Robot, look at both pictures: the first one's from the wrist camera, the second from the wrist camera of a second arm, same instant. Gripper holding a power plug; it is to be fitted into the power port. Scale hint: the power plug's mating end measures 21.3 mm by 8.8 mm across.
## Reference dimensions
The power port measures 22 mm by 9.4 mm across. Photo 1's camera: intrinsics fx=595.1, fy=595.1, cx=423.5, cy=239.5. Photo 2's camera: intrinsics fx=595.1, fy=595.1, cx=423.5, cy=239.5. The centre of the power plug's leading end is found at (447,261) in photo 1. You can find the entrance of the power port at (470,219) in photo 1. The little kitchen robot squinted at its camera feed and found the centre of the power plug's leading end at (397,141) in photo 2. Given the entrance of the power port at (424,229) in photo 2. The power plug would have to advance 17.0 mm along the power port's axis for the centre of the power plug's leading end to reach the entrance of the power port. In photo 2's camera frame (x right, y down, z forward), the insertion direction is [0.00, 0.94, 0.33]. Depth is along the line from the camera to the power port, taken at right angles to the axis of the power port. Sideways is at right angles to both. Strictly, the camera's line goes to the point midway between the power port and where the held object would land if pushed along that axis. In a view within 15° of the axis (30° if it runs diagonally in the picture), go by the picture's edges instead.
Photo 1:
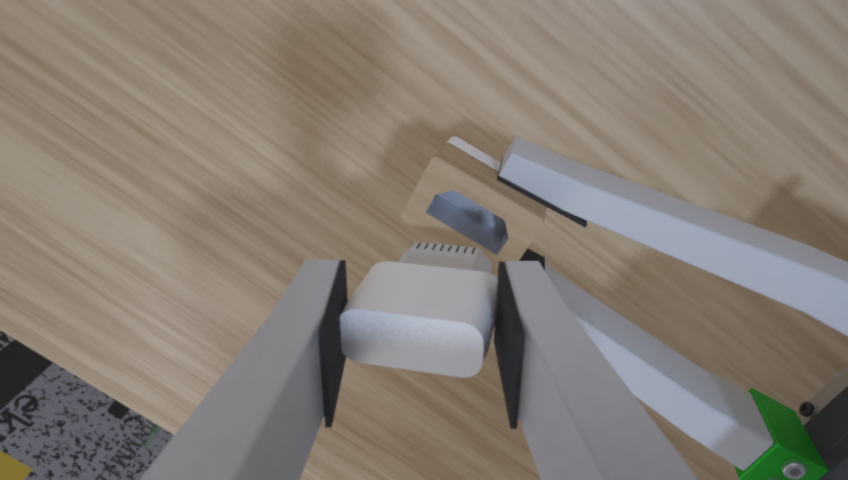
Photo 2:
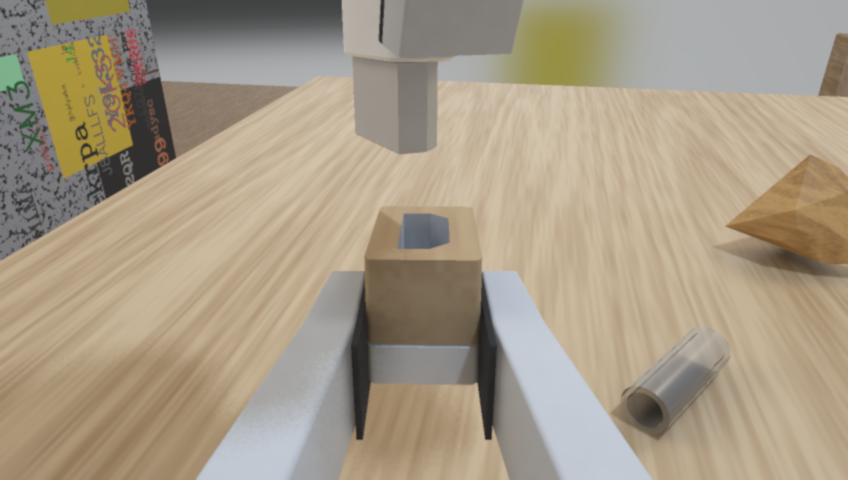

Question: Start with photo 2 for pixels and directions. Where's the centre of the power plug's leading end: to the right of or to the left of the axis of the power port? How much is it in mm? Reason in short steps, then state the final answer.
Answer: Tip at (397,141), power port at (424,229)
Gap along the axis ≈ 17.0 mm
Pushed straight in, it lands at (398,229)
Its miss has a component of 26.3 px to the left
Scale that way ≈ 5.15 px/mm
Offset = 26.3 / 5.15 = 5.1 mm
Answer: 5.1 mm left
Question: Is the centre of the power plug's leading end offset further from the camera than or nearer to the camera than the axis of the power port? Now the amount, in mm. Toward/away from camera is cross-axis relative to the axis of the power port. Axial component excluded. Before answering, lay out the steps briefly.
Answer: Photo 2: tip at (397,141), power port at (424,229)
Photo 1: tip at (447,261), power port at (470,219)
Let g be the gap along the axis, d the offset away from photo 2's camera, and s the offset to the right in photo 2
s ≈ -5.1 mm
In photo 2 it looks 16.2 mm out along the axis: 0.95 g + 0.31 d + 0.01 s = 16.2
In photo 1 it looks -0.3 mm across the axis (right is positive): -1.0 d + 0.03 s = -0.3
Solving: g = 17.1 mm, d = 0.1 mm
Answer: 0.1 mm further
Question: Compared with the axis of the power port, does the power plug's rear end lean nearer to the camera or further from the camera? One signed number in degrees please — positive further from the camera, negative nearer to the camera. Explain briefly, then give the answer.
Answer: Tip at (397,141)
10 mm back along its center line: (396,86)
If it were straight, that would be at (396,86)
The difference has a component of 0.1 px nearer to the camera
At about 0.49 px/mm, that's 0.1 / 0.49 = 0.2 mm
Its rear end leans asin(0.2 / 10) = 1° that way, so its tip points further from the camera
Answer: -1
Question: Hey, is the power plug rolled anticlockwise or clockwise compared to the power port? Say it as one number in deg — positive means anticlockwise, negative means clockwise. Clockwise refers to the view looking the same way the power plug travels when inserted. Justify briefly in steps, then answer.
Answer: Across its tip, its midline runs from (375,143) to (418,140)
Matched to the power port, that would run from (373,141) to (421,142)
So it's rolled about 27° anticlockwise
Answer: 27
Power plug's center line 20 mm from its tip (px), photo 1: (428,301)
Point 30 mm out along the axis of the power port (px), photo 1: (445,267)
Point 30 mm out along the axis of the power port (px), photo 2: (425,69)
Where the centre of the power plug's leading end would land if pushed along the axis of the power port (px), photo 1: (460,235)
